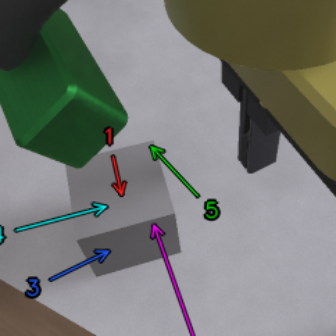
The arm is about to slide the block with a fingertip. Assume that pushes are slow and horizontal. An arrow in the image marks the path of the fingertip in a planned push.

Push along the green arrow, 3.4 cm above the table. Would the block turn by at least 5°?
Yes.
